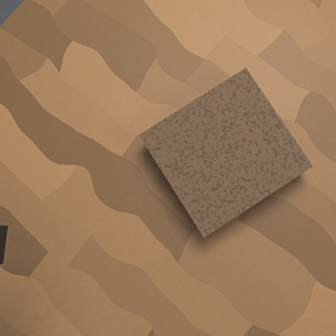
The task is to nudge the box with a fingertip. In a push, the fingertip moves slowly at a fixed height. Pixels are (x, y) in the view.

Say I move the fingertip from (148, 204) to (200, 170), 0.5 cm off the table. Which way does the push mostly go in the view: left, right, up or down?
right

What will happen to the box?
It slides along with almost no turn.
